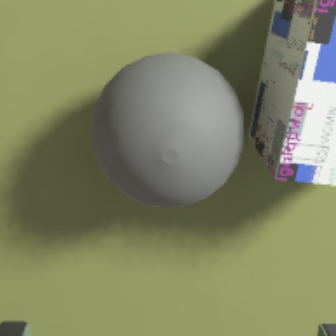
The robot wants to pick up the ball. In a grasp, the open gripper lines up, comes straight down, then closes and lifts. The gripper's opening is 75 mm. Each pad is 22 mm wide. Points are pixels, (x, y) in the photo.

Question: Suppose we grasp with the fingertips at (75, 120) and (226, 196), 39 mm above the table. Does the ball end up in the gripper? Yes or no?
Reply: Yes
